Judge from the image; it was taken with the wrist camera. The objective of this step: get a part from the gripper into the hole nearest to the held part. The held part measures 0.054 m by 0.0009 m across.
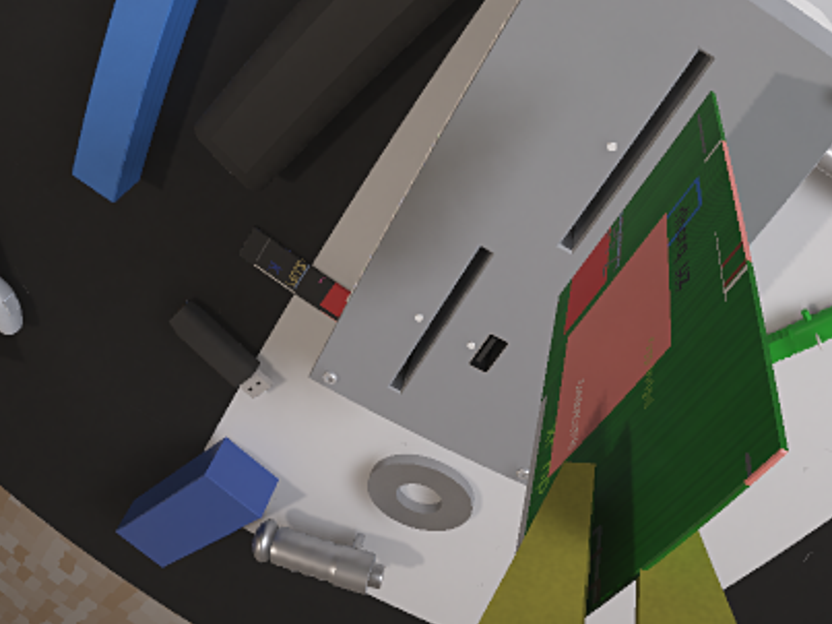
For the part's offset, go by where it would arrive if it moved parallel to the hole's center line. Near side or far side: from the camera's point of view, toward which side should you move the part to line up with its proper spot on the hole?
Far side
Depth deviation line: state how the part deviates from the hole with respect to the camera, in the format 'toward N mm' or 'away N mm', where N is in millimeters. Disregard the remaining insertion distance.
toward 1.0 mm
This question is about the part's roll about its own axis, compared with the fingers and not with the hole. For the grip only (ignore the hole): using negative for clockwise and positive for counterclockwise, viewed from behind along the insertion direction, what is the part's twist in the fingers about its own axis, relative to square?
-31.0°
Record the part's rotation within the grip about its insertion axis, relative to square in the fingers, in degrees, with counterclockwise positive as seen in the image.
-31.0°
